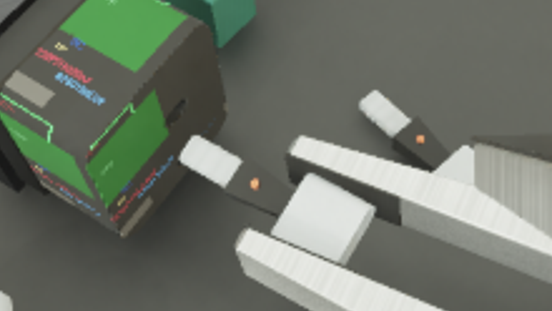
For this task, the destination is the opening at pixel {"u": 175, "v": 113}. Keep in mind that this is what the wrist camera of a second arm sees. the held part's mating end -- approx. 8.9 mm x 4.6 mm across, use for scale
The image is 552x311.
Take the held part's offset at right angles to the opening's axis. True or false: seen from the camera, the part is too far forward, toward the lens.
True
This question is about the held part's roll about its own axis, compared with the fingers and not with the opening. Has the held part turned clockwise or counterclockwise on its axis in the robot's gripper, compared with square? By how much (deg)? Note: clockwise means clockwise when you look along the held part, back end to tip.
Can't tell exactly from this view: probably between 3 deg counterclockwise and 41 deg counterclockwise. I'd look again from closer, or from another side.
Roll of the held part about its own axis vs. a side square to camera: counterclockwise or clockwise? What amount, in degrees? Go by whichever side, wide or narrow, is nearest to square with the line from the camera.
Hard to tell from this view: somewhere between 20 deg clockwise and 17 deg counterclockwise. A closer look or another angle would help.
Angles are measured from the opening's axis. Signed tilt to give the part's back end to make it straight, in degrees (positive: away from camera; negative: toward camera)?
+3°
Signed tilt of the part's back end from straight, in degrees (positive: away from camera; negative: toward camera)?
-3°
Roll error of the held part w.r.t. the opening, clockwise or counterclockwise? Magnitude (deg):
Unclear from this view: probably between 16 deg clockwise and 21 deg counterclockwise. A closer look or another angle would help.
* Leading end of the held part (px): (188,148)
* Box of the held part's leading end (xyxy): [179, 135, 197, 161]
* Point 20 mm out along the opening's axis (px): (229,145)
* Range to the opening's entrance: 28.5 cm
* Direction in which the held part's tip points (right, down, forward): [-0.83, -0.41, 0.37]
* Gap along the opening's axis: 12 mm
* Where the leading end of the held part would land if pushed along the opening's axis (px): (155,128)
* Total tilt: 3 deg
